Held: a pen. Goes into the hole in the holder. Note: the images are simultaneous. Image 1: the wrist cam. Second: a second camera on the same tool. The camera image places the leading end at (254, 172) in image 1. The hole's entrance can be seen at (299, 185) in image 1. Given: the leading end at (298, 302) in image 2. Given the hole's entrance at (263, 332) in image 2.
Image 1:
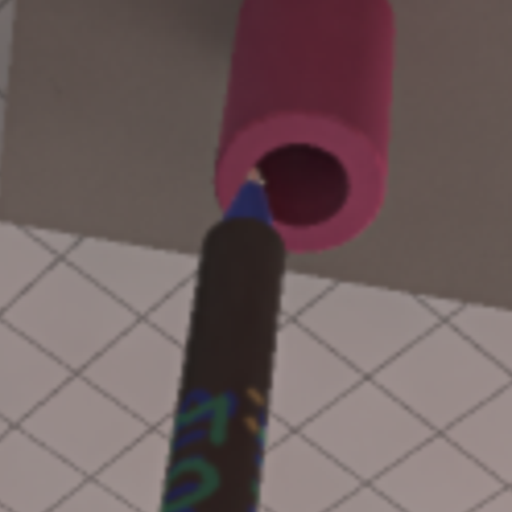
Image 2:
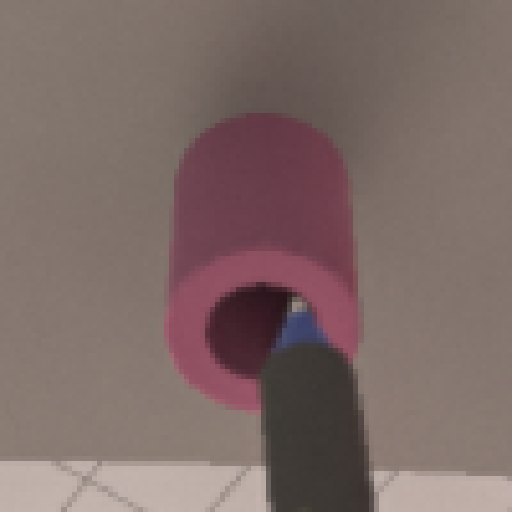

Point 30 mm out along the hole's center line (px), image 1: (278, 383)
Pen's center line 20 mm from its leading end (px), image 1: (237, 294)
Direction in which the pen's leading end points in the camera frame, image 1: [0.12, -0.72, 0.68]
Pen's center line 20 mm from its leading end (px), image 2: (312, 426)
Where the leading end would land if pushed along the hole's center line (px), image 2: (298, 286)
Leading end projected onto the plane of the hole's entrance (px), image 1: (256, 154)
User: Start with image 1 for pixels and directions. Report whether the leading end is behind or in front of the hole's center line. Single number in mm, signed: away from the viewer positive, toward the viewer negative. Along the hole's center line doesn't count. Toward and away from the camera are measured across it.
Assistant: -3
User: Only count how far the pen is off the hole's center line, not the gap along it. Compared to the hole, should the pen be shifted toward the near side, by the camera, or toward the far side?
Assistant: Toward the far side, 3 mm.
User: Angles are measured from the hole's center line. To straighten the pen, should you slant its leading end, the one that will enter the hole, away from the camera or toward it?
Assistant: toward
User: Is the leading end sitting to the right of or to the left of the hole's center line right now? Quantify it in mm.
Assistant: 5 mm left
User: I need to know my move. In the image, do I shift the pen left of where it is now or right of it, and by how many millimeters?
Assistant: Right of it, 5 mm
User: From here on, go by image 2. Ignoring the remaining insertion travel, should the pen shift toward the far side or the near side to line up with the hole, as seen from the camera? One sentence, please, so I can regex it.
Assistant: It should shift toward the far side.
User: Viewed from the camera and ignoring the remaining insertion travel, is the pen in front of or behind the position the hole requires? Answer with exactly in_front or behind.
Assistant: in_front
